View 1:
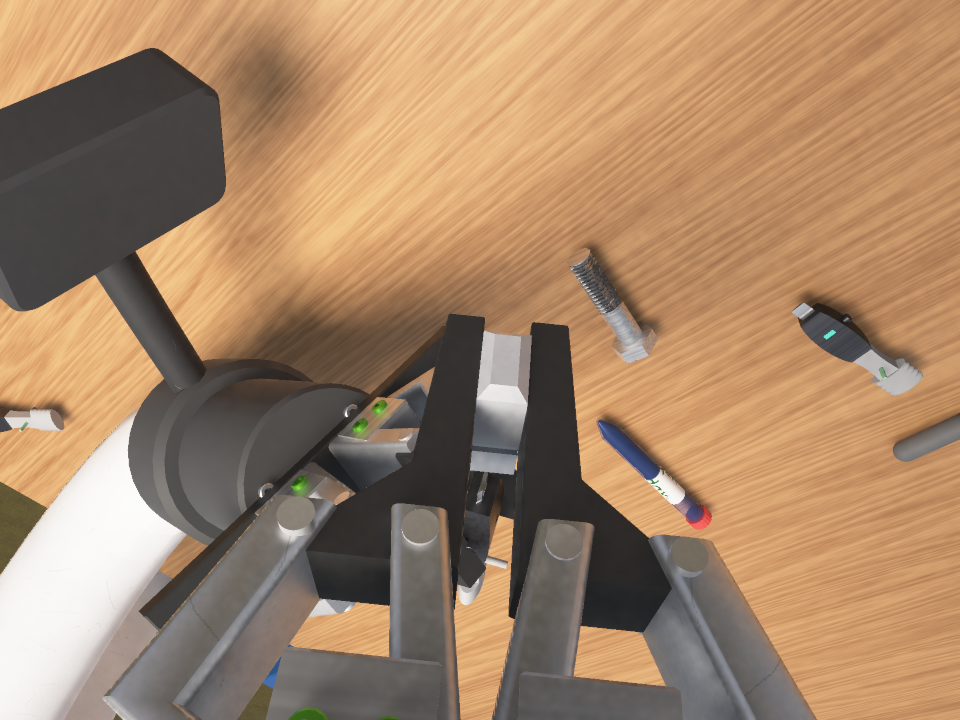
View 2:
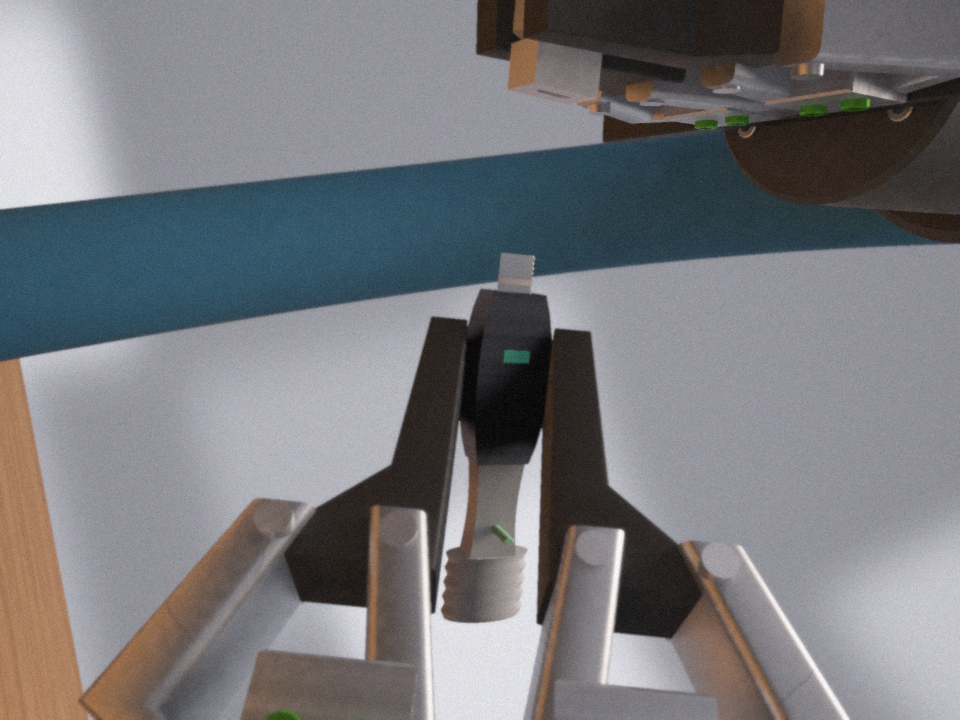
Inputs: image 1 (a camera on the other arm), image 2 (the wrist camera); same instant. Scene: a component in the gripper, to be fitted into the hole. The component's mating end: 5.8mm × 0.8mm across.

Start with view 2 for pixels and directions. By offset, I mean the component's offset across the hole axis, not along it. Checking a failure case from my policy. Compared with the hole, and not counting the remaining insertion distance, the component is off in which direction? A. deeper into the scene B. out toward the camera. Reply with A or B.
B
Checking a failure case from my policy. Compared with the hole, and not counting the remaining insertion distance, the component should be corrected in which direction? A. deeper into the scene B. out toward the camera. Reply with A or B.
A
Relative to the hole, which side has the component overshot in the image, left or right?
Left
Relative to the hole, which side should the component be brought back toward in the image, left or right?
Right
